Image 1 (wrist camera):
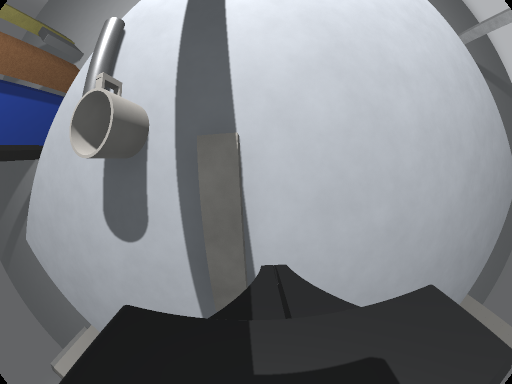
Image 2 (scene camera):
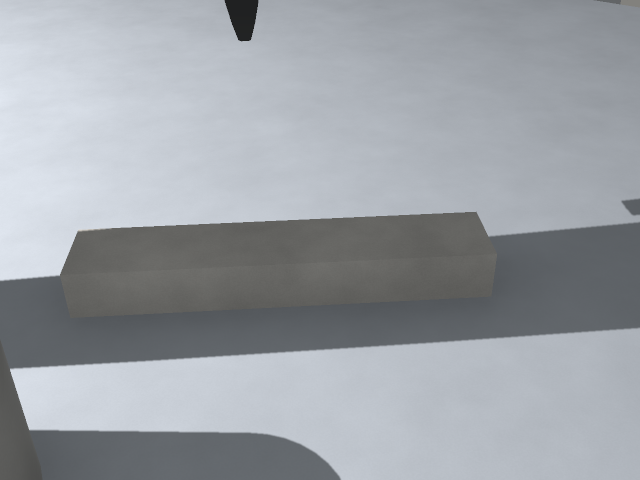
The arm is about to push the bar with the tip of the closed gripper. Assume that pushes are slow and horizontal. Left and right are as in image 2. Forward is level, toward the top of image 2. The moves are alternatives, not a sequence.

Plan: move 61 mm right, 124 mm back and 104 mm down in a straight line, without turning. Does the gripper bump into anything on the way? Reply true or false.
false

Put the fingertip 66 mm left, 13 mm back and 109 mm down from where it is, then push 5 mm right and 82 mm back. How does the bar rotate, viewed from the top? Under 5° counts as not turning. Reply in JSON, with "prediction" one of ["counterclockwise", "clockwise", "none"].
{"prediction": "counterclockwise"}

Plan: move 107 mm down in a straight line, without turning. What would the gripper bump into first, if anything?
Nothing

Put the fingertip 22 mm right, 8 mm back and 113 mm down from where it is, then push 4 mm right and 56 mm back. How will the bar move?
It slides, and turns clockwise by about 10° (seen from above).

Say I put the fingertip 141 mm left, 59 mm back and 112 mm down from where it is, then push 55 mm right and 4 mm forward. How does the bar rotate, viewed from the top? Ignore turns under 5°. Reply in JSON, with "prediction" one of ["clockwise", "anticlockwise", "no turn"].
{"prediction": "no turn"}

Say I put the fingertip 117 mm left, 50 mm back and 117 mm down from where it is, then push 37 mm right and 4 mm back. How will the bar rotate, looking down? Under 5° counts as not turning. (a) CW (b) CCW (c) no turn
c

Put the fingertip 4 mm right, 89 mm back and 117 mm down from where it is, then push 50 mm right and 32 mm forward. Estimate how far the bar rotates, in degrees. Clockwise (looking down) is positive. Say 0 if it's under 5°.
-8

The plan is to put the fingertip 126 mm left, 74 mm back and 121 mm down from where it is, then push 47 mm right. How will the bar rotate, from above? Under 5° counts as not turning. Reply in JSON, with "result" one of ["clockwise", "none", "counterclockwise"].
{"result": "none"}
